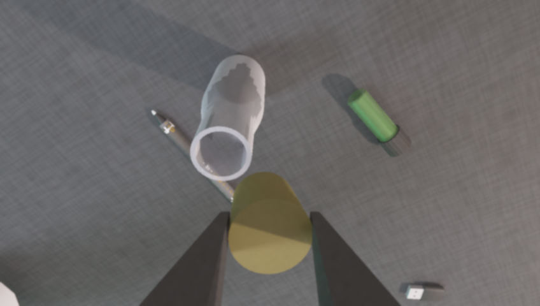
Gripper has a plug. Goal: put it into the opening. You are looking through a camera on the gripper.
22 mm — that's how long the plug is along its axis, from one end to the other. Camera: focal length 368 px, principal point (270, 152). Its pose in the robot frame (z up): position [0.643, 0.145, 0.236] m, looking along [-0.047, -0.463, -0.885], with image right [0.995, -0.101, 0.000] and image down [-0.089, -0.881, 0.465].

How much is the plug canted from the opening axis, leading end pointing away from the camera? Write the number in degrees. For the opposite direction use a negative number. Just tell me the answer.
10.8

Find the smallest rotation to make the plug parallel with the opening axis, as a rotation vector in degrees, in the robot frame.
[9, -7, 0]

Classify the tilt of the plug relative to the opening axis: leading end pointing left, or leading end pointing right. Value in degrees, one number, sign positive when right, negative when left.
-4.6

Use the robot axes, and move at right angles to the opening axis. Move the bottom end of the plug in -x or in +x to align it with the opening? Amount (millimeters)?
-x, 18.0 mm

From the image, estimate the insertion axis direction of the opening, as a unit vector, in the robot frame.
[0.00, 0.00, -1.00]

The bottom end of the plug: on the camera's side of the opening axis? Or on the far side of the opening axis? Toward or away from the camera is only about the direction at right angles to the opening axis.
camera's side

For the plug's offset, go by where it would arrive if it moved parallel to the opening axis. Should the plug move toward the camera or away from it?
away

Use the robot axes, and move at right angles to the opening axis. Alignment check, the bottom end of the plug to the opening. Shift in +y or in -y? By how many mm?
-y, 1.6 mm
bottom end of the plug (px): (263, 200)
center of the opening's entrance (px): (221, 154)
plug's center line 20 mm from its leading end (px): (270, 232)
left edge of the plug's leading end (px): (232, 197)
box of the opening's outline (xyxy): [195, 131, 246, 176]
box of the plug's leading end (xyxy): [232, 171, 293, 227]
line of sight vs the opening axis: 28.9°
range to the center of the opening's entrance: 15.1 cm
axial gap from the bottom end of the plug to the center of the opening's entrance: 36.9 mm
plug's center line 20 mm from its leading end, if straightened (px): (261, 243)
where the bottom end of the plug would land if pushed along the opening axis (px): (264, 147)
